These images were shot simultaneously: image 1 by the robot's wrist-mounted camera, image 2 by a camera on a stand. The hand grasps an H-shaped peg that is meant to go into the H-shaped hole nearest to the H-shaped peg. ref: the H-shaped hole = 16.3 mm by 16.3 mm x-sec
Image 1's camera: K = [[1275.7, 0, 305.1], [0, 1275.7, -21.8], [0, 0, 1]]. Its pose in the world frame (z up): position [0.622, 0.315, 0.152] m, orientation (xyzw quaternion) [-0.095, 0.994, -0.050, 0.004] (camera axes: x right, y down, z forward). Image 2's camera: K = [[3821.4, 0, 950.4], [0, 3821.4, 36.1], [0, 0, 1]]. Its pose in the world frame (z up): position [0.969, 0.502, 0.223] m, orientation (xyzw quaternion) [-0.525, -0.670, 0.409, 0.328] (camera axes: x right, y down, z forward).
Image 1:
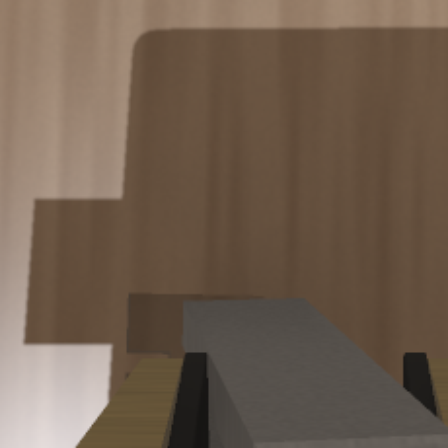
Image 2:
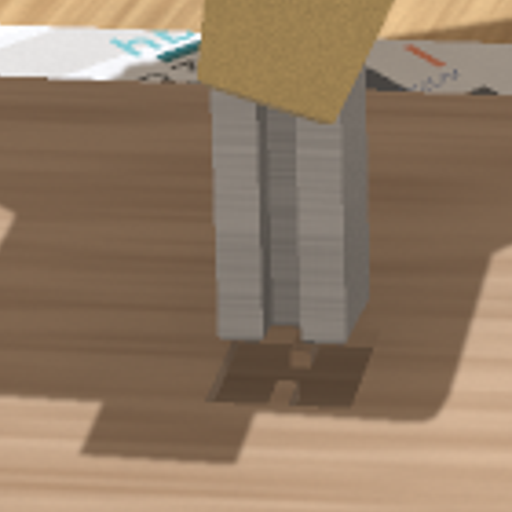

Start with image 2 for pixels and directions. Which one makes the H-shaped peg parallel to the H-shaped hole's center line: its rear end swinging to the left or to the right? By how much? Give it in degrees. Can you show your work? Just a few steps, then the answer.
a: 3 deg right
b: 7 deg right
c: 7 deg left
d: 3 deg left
Leading end at (295, 321)
20 mm back along its center line: (291, 154)
If it were straight, that would be at (283, 166)
The difference has a component of 8.6 px to the right
At about 9.11 px/mm, that's 8.6 / 9.11 = 0.9 mm
Its rear end leans asin(0.9 / 20) = 3° that way, so its leading end points to the left
=> d
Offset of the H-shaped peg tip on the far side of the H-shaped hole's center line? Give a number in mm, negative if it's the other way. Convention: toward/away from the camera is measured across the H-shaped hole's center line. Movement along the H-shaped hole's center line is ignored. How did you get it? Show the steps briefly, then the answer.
Leading end at (295, 321), H-shaped hole at (293, 366)
Gap along the axis ≈ 2.3 mm
Pushed straight in, it lands at (296, 338)
Its miss has a component of 27.1 px further from the camera
Scale that way ≈ 4.58 px/mm
Offset = 27.1 / 4.58 = 5.9 mm
=> 5.9
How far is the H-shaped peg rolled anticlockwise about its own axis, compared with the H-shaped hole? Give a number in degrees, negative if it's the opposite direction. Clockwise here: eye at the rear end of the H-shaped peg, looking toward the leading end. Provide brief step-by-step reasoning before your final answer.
Across its leading end, its midline runs from (237, 319) to (353, 323)
Matched to the H-shaped hole, that would run from (237, 318) to (353, 323)
So it's rolled about 1° anticlockwise
=> 1
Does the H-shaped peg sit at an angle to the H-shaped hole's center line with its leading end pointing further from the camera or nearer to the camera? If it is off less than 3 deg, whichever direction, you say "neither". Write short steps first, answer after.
Leading end at (295, 321)
20 mm back along its center line: (291, 154)
If it were straight, that would be at (283, 166)
The difference has a component of 14.0 px further from the camera
At about 4.24 px/mm, that's 14.0 / 4.24 = 3.3 mm
Its rear end leans asin(3.3 / 20) = 9° that way, so its leading end points nearer to the camera
=> Nearer
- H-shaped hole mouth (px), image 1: (194, 364)
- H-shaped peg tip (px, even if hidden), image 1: (243, 361)
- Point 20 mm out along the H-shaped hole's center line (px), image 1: (177, 402)
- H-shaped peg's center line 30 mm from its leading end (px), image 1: (282, 425)
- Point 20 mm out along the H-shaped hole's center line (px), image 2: (281, 210)
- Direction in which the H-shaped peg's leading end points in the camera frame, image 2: [-0.02, 0.96, 0.29]
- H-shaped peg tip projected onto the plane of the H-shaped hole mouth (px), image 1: (243, 357)
